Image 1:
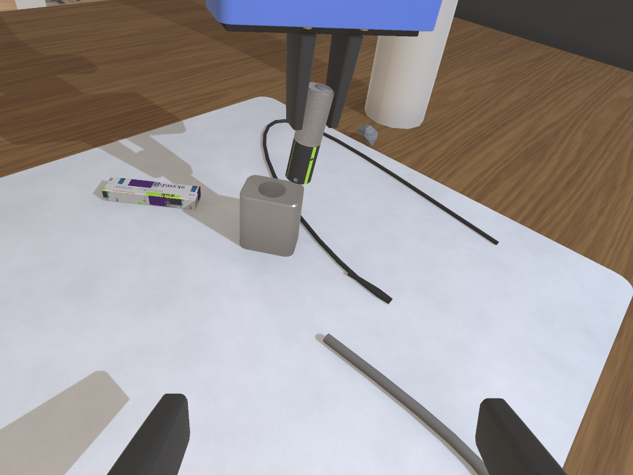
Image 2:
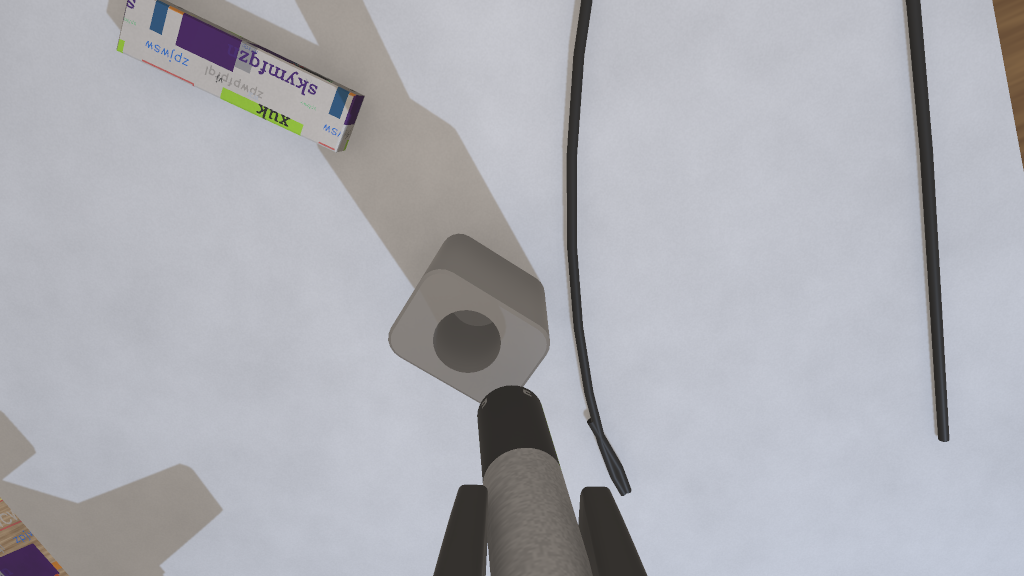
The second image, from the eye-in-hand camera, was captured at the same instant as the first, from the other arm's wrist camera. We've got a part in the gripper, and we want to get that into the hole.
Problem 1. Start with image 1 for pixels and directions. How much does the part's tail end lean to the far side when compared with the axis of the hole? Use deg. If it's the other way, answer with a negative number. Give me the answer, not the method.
2

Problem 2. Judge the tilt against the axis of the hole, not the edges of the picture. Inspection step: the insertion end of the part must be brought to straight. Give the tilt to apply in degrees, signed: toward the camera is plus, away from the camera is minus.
-2°

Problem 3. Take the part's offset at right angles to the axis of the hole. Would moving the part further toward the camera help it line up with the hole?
No

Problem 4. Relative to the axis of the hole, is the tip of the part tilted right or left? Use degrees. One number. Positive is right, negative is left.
-7

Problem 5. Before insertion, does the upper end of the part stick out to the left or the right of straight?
right
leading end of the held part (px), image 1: (298, 177)
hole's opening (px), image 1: (272, 189)
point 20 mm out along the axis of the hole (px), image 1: (273, 166)
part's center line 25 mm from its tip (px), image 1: (305, 145)
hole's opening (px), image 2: (466, 342)
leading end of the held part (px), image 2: (510, 414)
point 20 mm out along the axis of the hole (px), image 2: (459, 372)
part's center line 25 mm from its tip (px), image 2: (520, 470)
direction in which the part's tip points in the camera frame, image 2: [-0.10, -0.31, 0.94]
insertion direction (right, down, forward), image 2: [0.02, -0.31, 0.95]
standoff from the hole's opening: 0.0173 m
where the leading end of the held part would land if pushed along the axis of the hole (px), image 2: (511, 384)
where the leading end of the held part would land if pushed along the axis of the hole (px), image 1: (295, 197)

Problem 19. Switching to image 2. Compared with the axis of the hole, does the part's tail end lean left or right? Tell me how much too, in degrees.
7° right

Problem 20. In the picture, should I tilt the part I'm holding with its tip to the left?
No
